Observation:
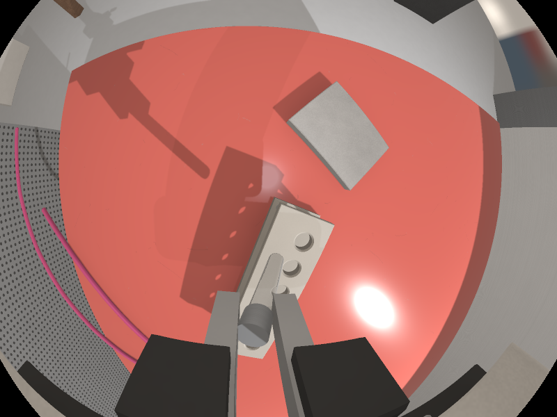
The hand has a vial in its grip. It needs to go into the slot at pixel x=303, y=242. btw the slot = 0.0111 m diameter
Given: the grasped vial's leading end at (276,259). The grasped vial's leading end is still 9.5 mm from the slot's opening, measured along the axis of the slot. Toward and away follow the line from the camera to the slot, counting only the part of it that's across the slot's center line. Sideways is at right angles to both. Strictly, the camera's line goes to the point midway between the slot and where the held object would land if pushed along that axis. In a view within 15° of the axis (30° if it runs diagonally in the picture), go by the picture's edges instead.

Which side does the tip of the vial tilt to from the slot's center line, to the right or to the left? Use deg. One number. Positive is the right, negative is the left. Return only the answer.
12
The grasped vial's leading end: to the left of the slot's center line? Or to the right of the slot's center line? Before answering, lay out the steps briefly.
Tip at (276,259), slot at (303,242)
Gap along the axis ≈ 9.5 mm
Pushed straight in, it lands at (274,252)
Its miss has a component of 31.3 px to the left
Scale that way ≈ 1.65 px/mm
Offset = 31.3 / 1.65 = 19.0 mm
Answer: left
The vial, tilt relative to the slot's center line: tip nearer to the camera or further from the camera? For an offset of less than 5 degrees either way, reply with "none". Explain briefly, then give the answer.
Tip at (276,259)
50 mm back along its center line: (258,316)
If it were straight, that would be at (296,319)
The difference has a component of 16.2 px nearer to the camera
At about 2.21 px/mm, that's 16.2 / 2.21 = 7.3 mm
Its back end leans asin(7.3 / 50) = 8° that way, so its tip points further from the camera
Answer: further
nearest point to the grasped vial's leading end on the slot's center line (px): (308,247)
